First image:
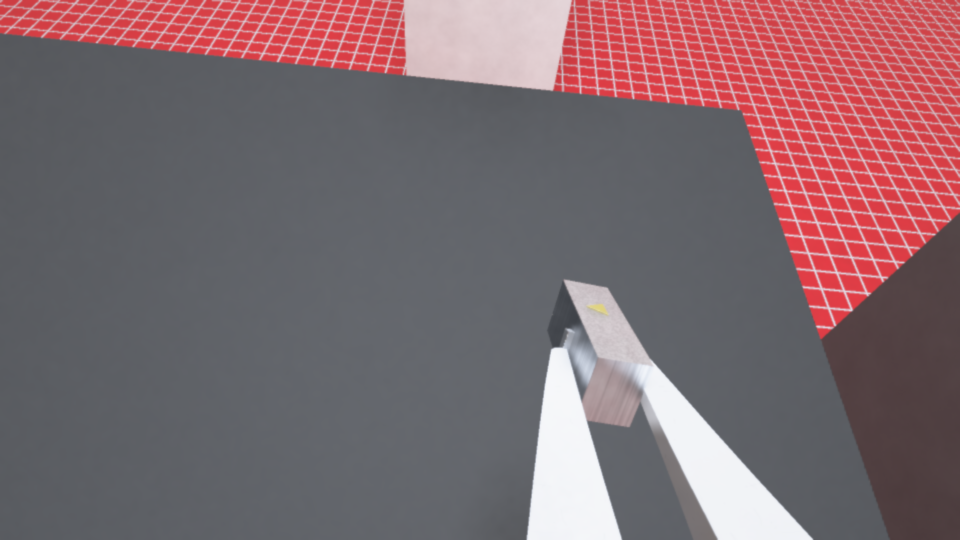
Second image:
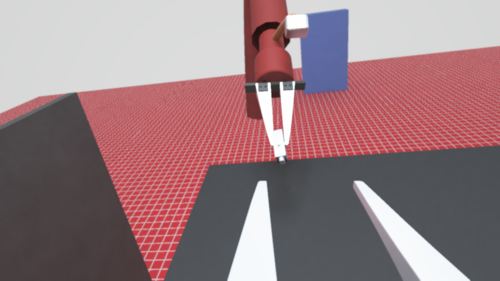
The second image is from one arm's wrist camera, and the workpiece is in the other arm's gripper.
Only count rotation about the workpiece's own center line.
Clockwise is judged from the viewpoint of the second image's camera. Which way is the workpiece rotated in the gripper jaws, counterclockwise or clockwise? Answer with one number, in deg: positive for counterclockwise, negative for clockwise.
+13

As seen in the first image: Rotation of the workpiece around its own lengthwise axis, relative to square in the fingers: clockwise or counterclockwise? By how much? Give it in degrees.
clockwise, 13 degrees
